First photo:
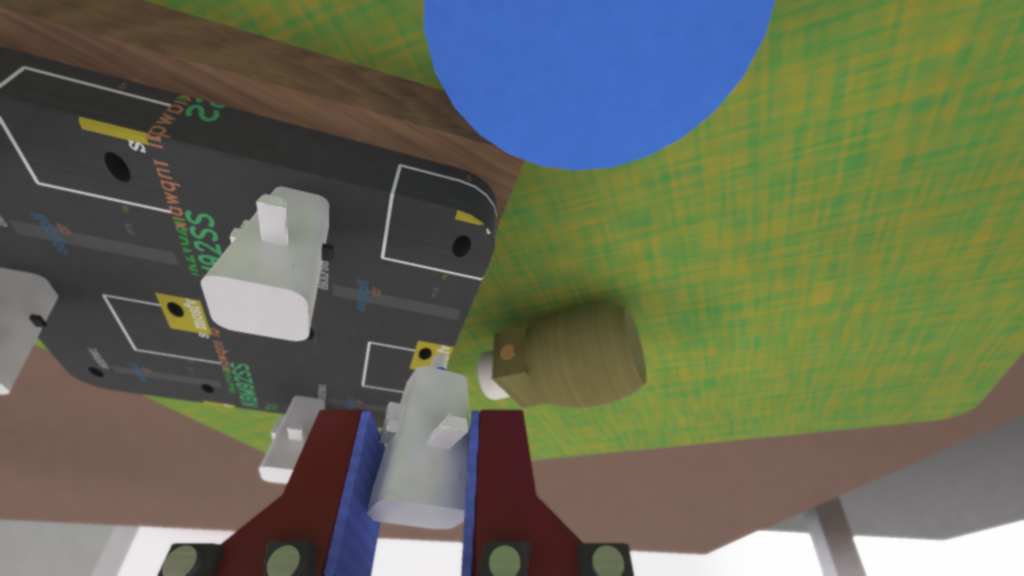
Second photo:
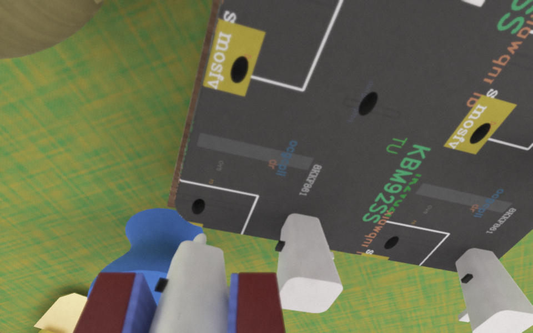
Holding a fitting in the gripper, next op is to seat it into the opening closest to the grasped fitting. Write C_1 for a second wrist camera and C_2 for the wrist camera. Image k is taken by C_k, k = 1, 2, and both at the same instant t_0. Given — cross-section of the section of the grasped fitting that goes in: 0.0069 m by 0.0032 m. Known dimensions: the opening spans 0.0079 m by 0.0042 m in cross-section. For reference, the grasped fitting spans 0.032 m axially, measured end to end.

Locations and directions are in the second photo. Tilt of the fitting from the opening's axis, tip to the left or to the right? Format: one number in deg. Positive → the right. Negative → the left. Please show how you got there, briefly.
Tip at [199, 240]
20 mm back along its center line: [191, 309]
If it were straight, that would be at [191, 309]
The difference has a component of 0.3 px to the right
At about 4.37 px/mm, that's 0.3 / 4.37 = 0.1 mm
Its tail end leans asin(0.1 / 20) = 0° that way
Answer: 0

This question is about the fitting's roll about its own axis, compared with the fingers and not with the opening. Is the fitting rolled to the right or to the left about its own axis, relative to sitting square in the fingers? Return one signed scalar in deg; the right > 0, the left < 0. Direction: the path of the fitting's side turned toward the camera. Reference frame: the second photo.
25

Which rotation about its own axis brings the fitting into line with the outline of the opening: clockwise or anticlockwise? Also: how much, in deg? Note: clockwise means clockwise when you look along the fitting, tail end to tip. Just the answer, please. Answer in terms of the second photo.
8 degrees anticlockwise

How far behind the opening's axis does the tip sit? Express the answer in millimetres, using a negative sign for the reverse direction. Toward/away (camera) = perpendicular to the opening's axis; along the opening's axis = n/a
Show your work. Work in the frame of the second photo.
The second photo: tip at [199, 240], opening at [198, 206]
The first photo: tip at [439, 360], opening at [461, 246]
Let g be the gap along the axis, d the offset away from the second photo's camera, and s the offset to the right in the second photo
s ≈ 1.5 mm
In the second photo it looks 8.9 mm out along the axis: 0.74 g + 0.67 d = 8.9
In the first photo it looks 25.8 mm out along the axis: 0.73 g - 0.68 d - 0.01 s = 25.8
Solving: g = 23.5 mm, d = -12.7 mm
Answer: -12.7

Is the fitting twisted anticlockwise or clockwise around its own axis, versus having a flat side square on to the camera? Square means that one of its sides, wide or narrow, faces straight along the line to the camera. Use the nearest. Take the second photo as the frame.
clockwise

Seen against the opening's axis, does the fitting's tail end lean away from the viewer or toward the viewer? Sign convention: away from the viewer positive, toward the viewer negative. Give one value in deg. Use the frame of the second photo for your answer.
0
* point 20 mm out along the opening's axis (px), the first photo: [452, 316]
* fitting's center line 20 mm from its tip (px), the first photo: [427, 448]
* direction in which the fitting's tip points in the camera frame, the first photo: [0.03, -0.79, 0.61]
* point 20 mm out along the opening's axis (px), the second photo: [191, 257]
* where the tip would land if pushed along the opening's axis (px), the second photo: [206, 179]
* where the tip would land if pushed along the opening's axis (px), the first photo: [450, 279]
